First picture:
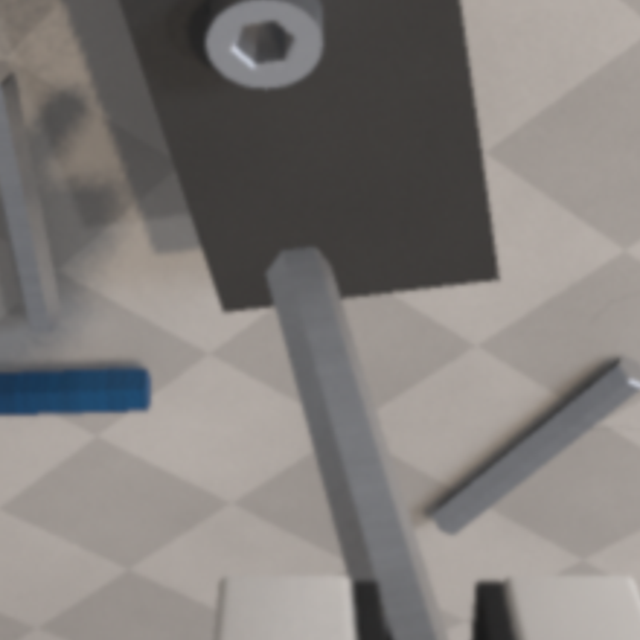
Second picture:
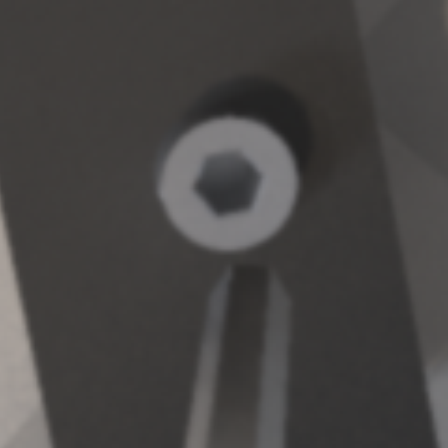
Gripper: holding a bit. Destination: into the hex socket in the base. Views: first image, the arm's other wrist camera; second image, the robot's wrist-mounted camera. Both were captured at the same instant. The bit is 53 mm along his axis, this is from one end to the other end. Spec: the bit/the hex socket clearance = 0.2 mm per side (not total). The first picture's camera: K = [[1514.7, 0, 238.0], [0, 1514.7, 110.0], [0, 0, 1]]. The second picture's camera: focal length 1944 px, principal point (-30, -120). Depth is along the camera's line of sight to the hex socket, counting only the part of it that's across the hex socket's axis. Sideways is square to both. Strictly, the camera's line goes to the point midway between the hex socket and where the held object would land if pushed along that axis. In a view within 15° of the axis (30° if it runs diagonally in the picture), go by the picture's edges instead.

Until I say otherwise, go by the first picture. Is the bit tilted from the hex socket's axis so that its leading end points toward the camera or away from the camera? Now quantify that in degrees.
away, 2°

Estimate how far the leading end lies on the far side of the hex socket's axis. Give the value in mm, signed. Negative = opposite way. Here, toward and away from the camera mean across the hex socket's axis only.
0.1

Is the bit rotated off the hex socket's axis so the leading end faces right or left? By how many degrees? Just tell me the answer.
left, 12°

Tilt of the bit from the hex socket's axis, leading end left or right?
left

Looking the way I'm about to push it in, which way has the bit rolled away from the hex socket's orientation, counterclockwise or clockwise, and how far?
Clockwise, 12°.

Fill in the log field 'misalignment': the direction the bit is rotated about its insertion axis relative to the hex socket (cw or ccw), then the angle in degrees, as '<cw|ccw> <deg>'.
cw 12

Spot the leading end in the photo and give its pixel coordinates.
(297, 266)

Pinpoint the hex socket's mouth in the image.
(264, 44)

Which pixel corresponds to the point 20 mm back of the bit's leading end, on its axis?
(345, 430)

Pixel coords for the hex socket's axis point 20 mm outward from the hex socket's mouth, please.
(262, 169)

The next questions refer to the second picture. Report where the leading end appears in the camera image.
(250, 296)

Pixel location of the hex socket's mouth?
(229, 184)

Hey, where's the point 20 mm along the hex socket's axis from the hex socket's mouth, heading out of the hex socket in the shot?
(266, 247)

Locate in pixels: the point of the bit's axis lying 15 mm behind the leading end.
(242, 373)

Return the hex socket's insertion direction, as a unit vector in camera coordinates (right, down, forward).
[-0.02, -0.12, 0.99]

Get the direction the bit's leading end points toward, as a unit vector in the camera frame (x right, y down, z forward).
[0.18, -0.16, 0.97]

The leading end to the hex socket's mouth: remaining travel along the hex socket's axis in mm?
33.0 mm

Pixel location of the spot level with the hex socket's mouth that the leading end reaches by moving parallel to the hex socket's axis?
(192, 183)

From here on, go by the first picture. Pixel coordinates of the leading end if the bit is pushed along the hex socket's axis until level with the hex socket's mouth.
(296, 45)

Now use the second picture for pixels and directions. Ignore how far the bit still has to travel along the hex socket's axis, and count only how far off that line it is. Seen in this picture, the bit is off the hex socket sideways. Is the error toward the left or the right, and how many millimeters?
Toward the left, 3.1 mm

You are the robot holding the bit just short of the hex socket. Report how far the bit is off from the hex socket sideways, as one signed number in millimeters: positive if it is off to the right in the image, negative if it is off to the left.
-3.1 mm
